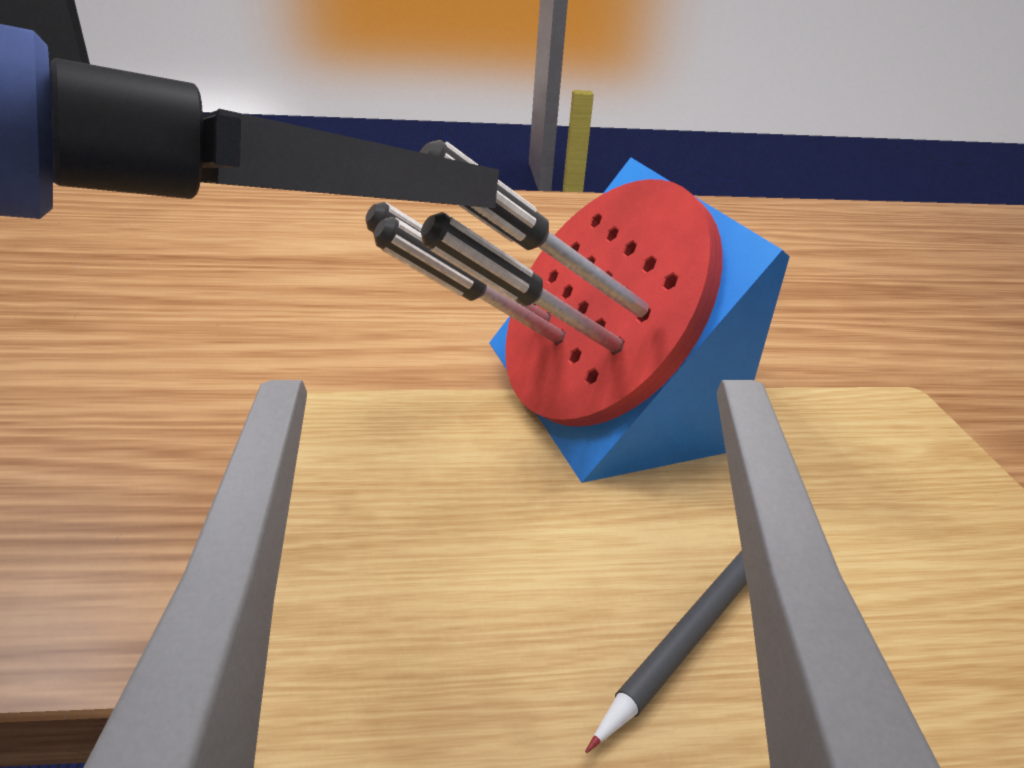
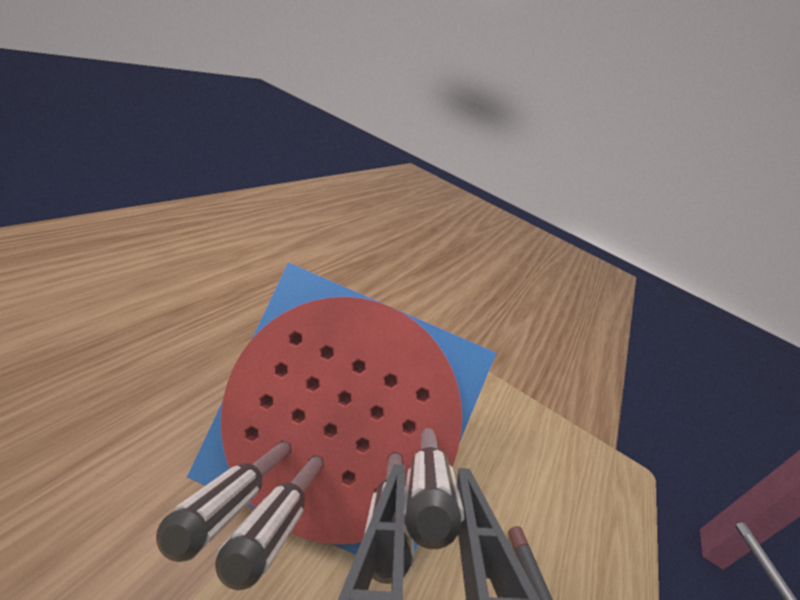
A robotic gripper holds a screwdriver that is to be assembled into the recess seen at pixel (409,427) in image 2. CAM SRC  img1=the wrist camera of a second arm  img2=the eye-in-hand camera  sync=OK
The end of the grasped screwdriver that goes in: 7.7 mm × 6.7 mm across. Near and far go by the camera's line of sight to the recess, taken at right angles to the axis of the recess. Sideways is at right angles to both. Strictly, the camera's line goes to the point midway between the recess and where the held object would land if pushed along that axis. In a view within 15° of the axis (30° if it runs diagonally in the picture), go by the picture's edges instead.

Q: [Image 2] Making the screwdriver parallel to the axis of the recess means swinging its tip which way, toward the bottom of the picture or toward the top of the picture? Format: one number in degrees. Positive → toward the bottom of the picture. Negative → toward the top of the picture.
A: -1
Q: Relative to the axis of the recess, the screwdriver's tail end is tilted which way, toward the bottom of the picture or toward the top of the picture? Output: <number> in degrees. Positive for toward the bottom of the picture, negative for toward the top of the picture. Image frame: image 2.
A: -1
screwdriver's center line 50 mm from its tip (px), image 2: [429, 456]
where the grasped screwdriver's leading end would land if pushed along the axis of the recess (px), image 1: [656, 320]
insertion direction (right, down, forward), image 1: [0.72, 0.38, 0.58]
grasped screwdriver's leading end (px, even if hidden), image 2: [428, 434]
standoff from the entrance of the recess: 0.0101 m
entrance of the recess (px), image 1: [642, 314]
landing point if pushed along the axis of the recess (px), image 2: [427, 431]
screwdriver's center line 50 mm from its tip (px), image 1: [566, 255]
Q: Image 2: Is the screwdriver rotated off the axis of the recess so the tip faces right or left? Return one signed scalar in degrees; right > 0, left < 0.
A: 2
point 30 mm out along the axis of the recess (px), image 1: [601, 285]
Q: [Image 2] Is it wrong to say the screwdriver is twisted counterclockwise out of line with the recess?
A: No
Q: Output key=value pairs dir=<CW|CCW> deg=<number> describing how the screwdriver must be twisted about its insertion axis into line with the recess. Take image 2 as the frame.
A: dir=CW deg=20
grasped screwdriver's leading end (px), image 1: [643, 310]
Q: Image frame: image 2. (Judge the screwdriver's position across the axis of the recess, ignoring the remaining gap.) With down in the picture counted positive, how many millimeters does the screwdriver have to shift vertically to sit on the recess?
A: -2.0 mm
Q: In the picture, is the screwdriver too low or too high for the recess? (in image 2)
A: It's too low in the picture.
